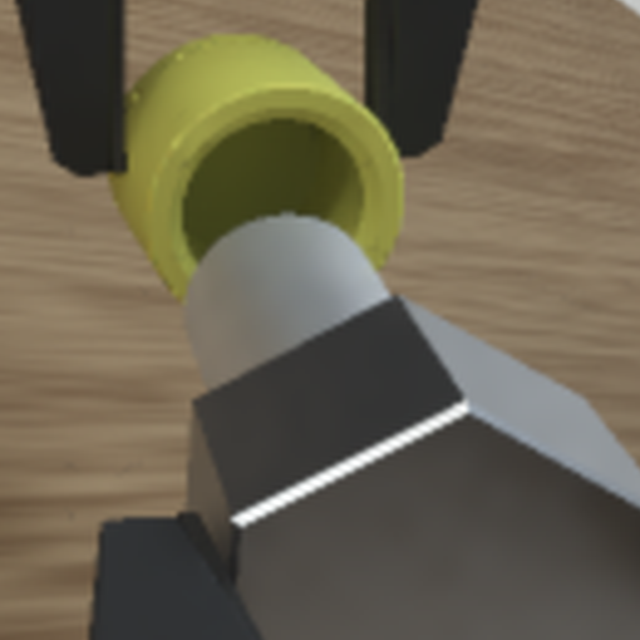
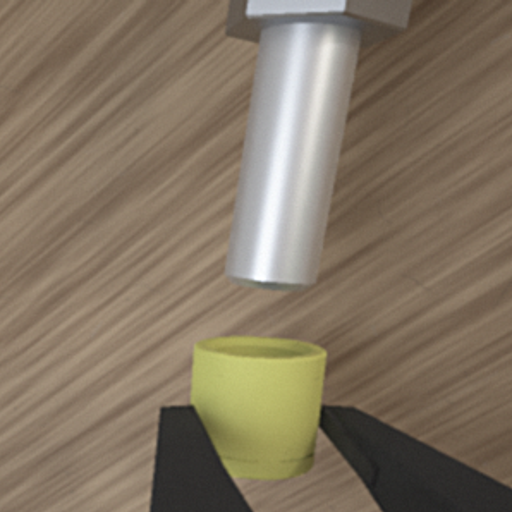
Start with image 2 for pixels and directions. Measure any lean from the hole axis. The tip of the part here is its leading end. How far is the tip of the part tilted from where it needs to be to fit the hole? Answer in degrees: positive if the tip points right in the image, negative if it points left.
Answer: -4°
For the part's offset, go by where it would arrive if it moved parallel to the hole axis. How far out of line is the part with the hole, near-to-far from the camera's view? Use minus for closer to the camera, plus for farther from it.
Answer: +5.7 mm
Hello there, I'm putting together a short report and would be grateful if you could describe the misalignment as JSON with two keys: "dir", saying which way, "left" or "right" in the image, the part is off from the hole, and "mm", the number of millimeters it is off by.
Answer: {"dir": "right", "mm": 0.6}
